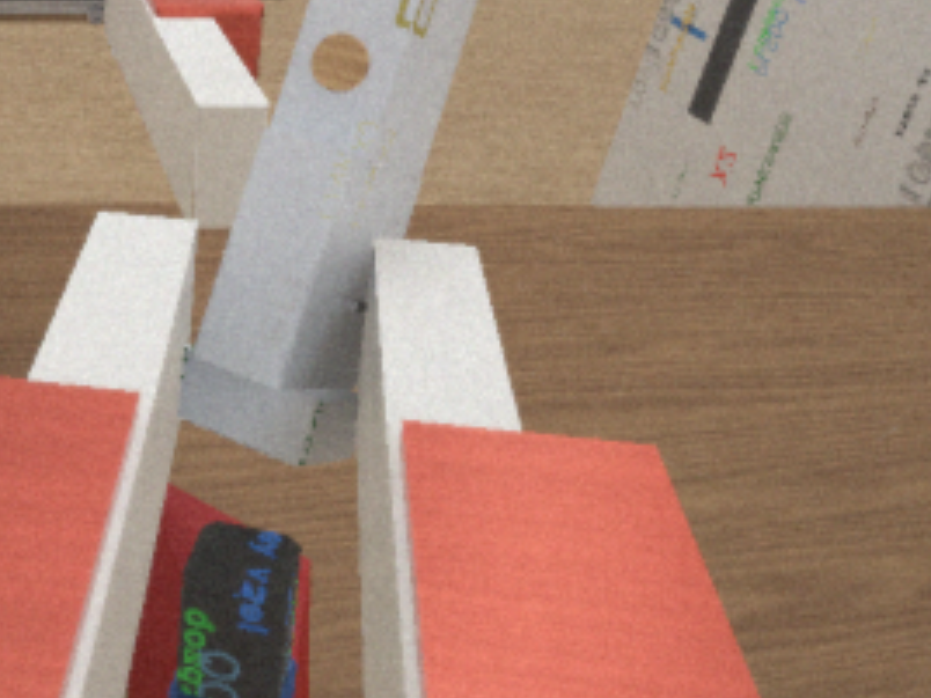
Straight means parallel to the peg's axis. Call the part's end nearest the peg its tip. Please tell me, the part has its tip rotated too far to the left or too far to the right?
Too far to the left.
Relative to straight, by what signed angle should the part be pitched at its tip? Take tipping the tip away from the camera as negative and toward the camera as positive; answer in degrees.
-21.3°
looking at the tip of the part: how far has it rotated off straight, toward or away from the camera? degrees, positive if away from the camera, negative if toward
-21.3°
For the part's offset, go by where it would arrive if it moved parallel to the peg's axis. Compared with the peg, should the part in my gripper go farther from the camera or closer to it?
It should go closer to the camera.
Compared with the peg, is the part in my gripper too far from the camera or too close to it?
It's too far from the camera.
